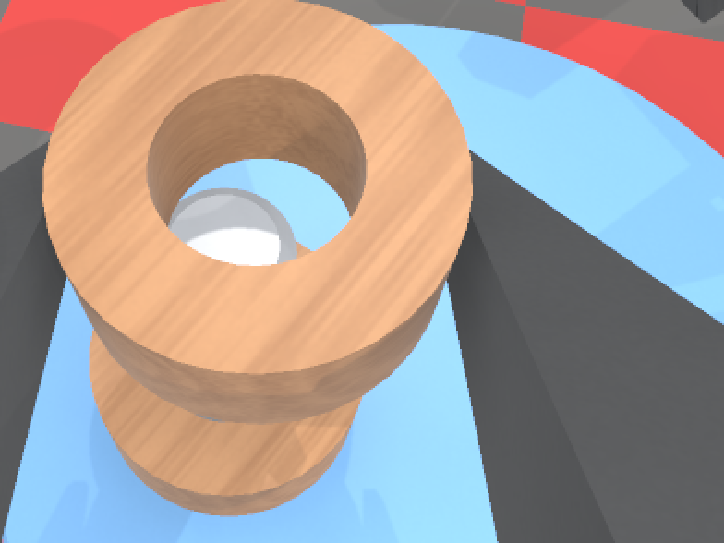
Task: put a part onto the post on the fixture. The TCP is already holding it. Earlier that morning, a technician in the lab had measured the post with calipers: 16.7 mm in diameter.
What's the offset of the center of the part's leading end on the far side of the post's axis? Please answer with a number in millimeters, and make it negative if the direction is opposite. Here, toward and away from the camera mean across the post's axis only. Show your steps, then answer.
Bottom at (260, 240), post at (223, 244)
Gap along the axis ≈ 1.3 mm
Pushed straight on, it lands at (260, 245)
Its miss has a component of 0.9 px to the near side
Scale that way ≈ 8.18 px/mm
Offset = 0.9 / 8.18 = 0.1 mm
=> -0.1
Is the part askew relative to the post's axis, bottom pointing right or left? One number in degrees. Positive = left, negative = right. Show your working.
Bottom at (260, 240)
10 mm back along its center line: (258, 197)
If it were straight, that would be at (261, 198)
The difference has a component of 3.4 px left
At about 9.9 px/mm, that's 3.4 / 9.9 = 0.3 mm
Its tail end leans asin(0.3 / 10) = 2° that way, so its bottom points right
=> -2
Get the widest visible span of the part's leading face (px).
368
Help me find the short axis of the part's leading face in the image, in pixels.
334
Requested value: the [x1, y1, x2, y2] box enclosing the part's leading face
[78, 88, 444, 424]
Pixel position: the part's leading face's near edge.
(264, 424)
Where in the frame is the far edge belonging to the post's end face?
(223, 194)
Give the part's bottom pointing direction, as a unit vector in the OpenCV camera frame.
[0.03, 0.50, 0.86]
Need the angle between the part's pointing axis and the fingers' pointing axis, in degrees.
61
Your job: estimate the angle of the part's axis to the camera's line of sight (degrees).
25
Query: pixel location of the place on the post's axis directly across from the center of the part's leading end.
(223, 239)
